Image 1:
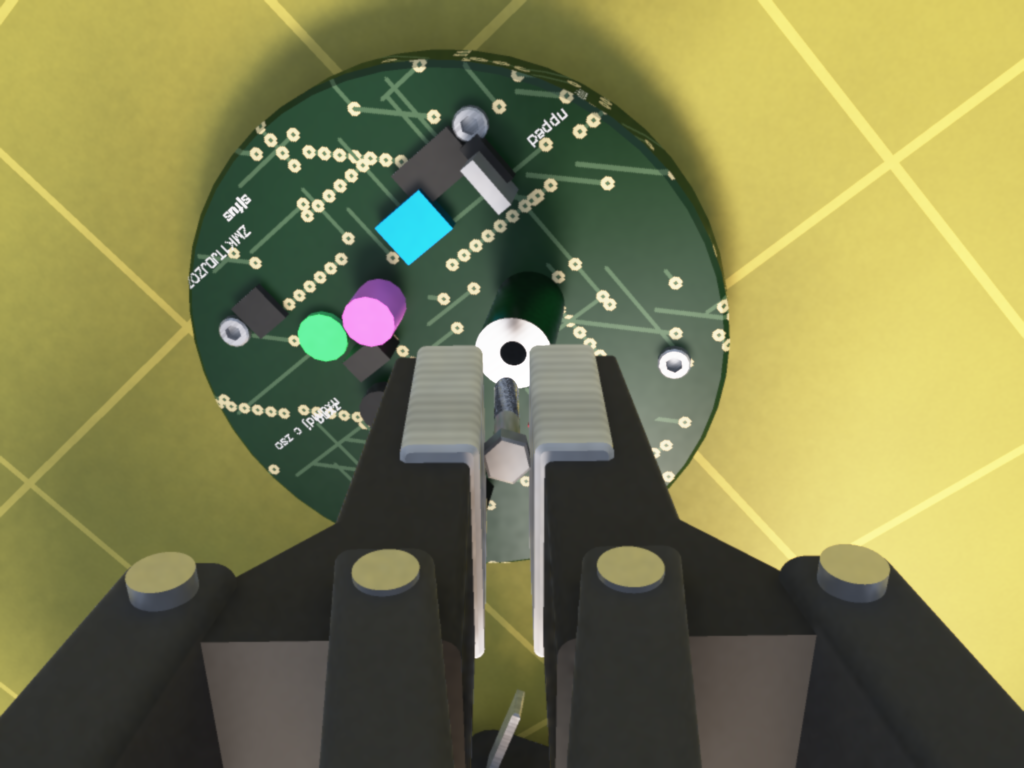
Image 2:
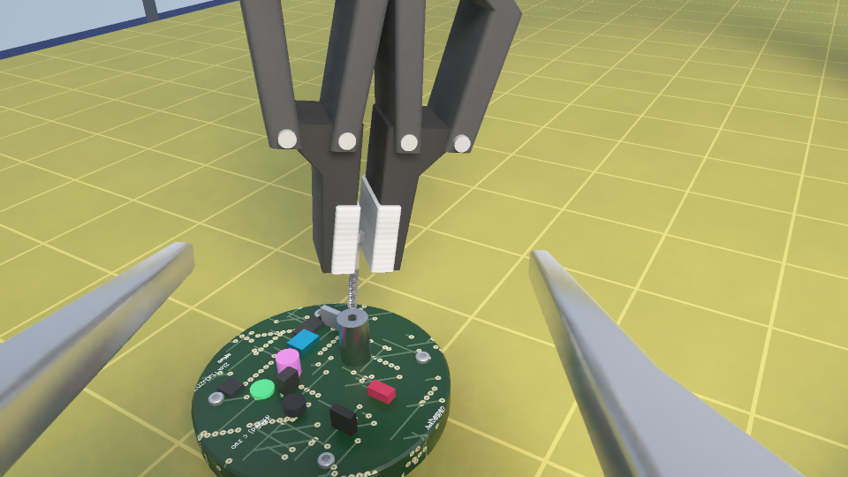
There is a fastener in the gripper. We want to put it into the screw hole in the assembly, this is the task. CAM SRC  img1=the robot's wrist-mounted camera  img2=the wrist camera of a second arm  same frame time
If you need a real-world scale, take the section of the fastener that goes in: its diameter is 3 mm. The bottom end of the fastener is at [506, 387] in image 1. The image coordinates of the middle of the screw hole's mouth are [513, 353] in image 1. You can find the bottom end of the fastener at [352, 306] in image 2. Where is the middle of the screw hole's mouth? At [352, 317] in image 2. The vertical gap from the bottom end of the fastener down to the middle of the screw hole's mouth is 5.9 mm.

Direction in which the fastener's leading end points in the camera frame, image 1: [-0.01, -0.30, 0.95]
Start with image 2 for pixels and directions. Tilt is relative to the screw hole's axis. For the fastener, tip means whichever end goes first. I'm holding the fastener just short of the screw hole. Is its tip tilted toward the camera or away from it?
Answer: Toward the camera.
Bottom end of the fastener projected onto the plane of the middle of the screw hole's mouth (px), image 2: [353, 321]
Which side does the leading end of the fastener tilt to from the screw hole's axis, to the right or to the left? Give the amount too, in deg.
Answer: 8° left
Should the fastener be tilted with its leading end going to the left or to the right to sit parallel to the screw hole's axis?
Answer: Right
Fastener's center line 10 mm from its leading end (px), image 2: [353, 277]
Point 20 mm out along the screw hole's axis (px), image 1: [487, 430]
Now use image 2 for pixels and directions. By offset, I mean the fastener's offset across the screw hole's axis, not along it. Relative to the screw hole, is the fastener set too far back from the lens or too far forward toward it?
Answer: Too far forward toward the lens, 1.9 mm.
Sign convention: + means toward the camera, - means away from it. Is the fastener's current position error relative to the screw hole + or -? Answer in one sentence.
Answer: The error is +.
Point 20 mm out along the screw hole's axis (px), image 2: [347, 266]
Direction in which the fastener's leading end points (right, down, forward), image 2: [-0.08, 0.94, 0.32]
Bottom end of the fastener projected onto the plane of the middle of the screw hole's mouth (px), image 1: [513, 366]
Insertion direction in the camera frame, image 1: [0.15, -0.46, 0.88]
